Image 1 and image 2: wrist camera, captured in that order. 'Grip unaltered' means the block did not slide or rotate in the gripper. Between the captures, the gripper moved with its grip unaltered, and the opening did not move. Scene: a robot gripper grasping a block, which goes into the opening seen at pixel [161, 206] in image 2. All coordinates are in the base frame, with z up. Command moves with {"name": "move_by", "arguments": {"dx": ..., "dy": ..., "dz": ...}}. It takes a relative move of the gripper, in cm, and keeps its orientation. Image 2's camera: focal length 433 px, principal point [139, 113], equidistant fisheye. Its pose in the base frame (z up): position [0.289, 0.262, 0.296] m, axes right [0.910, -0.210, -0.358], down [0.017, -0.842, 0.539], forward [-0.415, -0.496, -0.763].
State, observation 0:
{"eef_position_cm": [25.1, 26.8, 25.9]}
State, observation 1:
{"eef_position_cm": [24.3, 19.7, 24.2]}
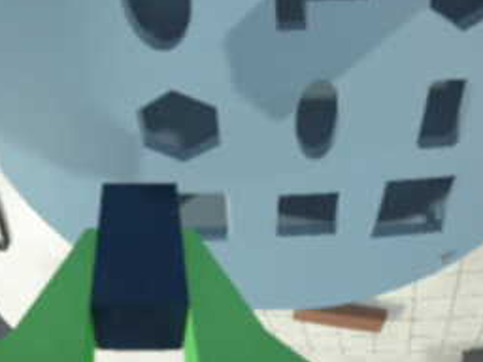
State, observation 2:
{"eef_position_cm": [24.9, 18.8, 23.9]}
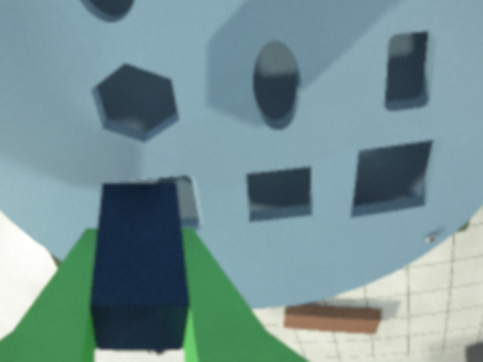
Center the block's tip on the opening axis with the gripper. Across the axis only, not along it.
{"name": "move_by", "arguments": {"dx": 0.2, "dy": -1.1, "dz": -0.1}}

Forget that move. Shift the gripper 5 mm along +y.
{"name": "move_by", "arguments": {"dx": 0.0, "dy": 0.5, "dz": 0.0}}
